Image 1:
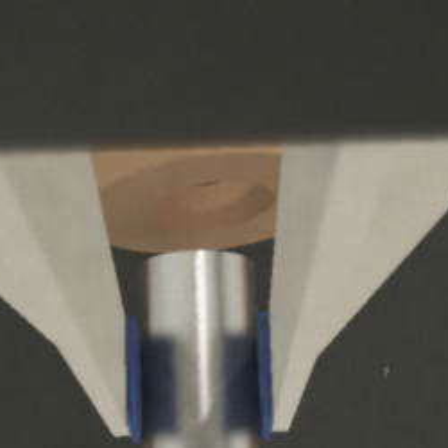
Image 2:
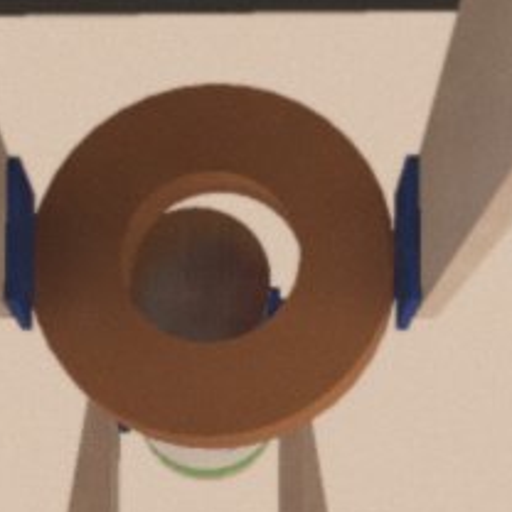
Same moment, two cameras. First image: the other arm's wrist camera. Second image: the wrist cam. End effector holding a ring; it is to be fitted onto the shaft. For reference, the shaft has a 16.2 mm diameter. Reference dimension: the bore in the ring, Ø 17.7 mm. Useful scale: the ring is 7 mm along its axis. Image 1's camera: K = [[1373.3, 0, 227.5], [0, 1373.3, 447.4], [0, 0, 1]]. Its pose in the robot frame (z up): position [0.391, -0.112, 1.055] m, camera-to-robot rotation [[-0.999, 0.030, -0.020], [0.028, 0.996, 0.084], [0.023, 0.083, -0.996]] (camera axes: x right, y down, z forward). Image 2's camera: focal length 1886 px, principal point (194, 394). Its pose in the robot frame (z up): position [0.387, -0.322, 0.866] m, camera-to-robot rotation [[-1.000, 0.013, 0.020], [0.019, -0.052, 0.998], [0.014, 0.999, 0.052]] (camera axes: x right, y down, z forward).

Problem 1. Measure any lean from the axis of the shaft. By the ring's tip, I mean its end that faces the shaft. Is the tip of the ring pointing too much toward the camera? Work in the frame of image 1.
Yes
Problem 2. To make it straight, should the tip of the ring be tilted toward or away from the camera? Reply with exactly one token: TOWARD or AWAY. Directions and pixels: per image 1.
AWAY
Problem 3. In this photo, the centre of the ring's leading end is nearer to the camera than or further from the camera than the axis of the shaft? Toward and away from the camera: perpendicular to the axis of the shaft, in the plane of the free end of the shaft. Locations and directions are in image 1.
Nearer
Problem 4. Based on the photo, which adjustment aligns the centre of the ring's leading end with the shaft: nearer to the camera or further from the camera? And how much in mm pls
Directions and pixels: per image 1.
Further, 1 mm
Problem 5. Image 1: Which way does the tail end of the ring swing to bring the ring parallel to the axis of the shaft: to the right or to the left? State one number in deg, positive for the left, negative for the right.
-6
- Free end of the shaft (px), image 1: (196, 266)
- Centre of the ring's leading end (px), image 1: (211, 207)
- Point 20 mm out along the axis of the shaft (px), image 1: (192, 127)
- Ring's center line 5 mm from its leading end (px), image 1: (207, 173)
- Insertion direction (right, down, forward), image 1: [0.03, 0.99, -0.13]
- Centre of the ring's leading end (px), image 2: (217, 275)
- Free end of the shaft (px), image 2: (195, 279)
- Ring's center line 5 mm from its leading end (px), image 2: (211, 261)
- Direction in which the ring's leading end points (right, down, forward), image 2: [0.12, 0.22, 0.97]
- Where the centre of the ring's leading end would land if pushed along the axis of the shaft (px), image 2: (217, 292)
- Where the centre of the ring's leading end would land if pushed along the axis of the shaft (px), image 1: (213, 263)
